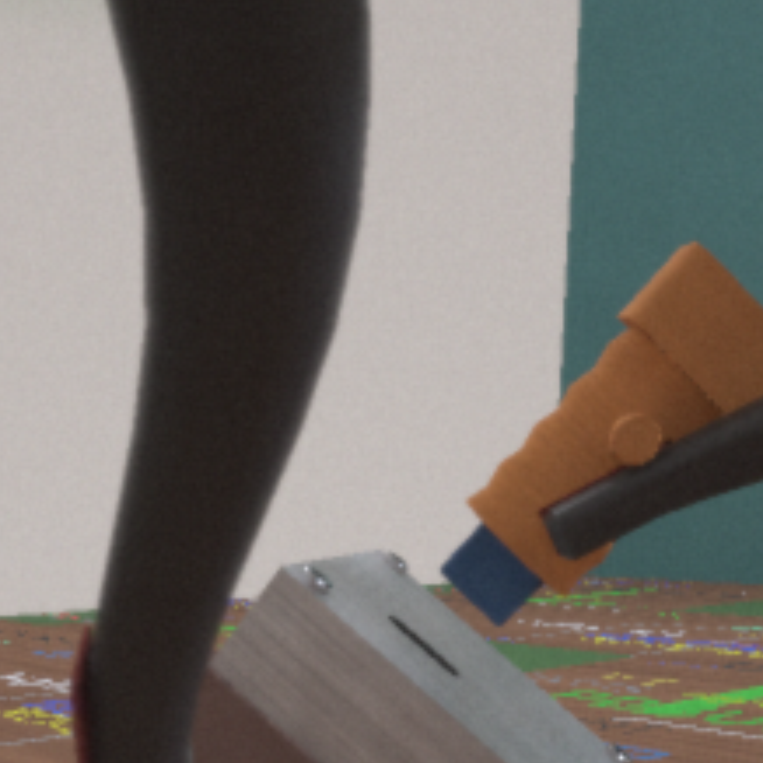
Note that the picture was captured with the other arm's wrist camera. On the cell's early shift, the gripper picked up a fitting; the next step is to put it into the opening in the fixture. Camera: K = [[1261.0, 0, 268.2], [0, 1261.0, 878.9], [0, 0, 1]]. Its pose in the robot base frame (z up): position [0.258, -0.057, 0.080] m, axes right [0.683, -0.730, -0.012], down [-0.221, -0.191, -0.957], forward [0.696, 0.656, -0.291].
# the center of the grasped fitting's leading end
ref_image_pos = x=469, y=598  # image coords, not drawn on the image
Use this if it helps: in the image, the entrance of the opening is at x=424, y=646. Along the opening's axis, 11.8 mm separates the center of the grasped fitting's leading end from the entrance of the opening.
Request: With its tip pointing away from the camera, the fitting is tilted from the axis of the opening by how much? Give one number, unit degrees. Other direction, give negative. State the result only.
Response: -1.7
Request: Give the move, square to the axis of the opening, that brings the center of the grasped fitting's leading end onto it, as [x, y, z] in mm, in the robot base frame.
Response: [-4.6, -1.6, 0.3]
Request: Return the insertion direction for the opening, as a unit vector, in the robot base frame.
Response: [-0.25, 0.57, -0.78]
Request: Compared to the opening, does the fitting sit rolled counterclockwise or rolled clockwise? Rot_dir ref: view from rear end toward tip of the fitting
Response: Counterclockwise
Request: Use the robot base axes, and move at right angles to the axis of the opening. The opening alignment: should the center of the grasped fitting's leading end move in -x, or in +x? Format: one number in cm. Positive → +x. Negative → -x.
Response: -0.5
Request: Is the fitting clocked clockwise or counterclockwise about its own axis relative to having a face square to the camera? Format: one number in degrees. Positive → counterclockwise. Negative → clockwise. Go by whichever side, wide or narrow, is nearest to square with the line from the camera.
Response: 7.1
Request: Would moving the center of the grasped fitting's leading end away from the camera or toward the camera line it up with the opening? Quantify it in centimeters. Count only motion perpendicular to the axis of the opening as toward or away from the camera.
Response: Unclear from this view: somewhere between 1.0 cm toward and 0.3 cm away. I'd look again from closer, or from another side.
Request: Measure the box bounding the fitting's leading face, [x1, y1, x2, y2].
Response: [439, 570, 498, 626]
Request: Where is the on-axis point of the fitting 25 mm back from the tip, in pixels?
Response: x=563, y=500
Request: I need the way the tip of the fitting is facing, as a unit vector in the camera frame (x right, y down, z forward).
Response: [-0.64, 0.65, 0.40]
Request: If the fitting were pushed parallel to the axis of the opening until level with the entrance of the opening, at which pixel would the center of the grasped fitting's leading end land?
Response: x=431, y=644
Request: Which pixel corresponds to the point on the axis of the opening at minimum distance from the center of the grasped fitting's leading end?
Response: x=462, y=598
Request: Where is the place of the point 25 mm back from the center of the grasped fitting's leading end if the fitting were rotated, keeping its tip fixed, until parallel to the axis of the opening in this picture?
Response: x=555, y=494
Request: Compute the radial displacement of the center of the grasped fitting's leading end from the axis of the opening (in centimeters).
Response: 0.5
